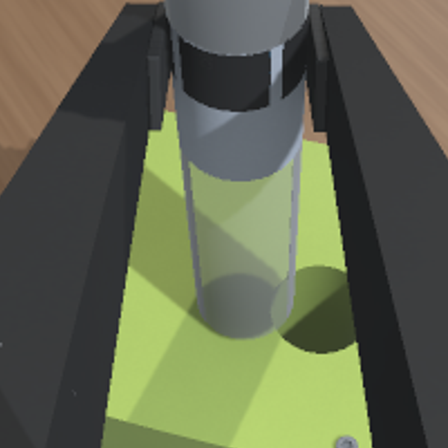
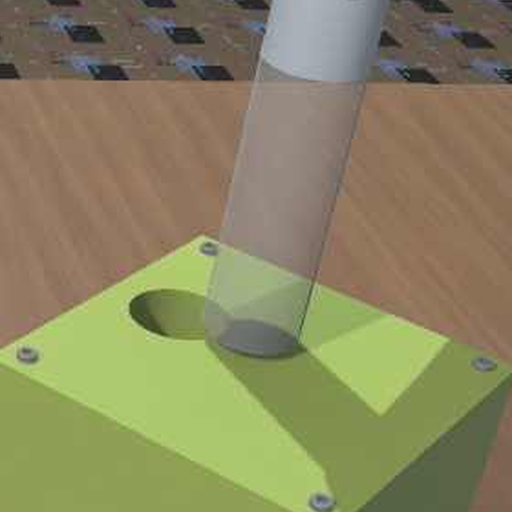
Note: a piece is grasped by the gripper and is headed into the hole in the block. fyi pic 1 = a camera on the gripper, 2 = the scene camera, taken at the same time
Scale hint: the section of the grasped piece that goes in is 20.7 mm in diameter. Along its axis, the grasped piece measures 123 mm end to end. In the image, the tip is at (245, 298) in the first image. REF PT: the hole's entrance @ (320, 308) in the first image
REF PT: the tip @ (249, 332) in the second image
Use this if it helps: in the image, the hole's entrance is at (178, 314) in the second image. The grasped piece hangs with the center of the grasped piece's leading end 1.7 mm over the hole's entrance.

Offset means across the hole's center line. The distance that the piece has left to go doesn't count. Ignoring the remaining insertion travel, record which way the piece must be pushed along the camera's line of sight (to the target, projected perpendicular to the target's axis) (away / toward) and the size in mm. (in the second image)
Away, 5.2 mm

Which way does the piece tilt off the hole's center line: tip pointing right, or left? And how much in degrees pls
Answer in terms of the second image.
Left, 1°

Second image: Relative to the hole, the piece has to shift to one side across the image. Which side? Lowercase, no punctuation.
left

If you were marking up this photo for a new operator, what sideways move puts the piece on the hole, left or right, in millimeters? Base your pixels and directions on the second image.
Left, 15.4 mm
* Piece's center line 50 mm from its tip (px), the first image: (241, 167)
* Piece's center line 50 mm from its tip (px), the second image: (302, 113)
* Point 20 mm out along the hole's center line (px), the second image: (193, 231)
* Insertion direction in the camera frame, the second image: [-0.07, 0.83, 0.56]
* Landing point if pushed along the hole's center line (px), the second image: (248, 339)
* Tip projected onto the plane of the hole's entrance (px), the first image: (245, 302)
